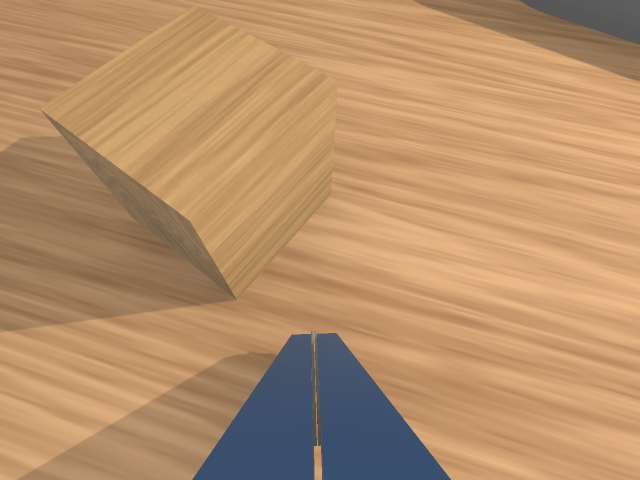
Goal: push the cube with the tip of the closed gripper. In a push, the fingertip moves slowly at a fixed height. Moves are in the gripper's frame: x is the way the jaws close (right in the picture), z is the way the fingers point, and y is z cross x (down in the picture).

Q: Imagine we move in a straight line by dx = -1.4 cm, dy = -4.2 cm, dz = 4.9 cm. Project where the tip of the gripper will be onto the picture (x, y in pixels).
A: [268, 158]

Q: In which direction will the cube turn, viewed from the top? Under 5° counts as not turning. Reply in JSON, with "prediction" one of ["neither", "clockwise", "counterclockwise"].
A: {"prediction": "counterclockwise"}
